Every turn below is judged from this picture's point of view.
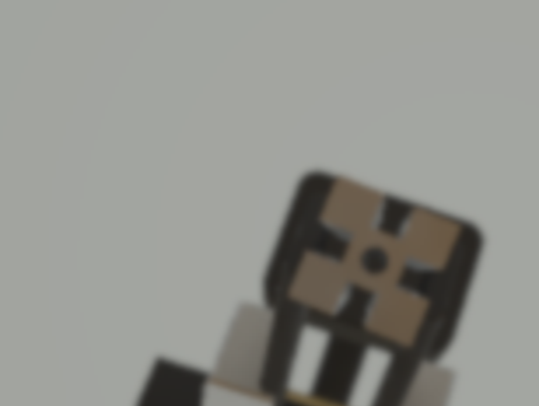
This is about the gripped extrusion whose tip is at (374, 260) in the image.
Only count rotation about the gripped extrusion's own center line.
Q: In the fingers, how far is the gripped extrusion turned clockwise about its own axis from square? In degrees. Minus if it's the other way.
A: 4

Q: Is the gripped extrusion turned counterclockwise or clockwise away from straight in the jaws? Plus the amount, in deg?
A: Clockwise, 4°
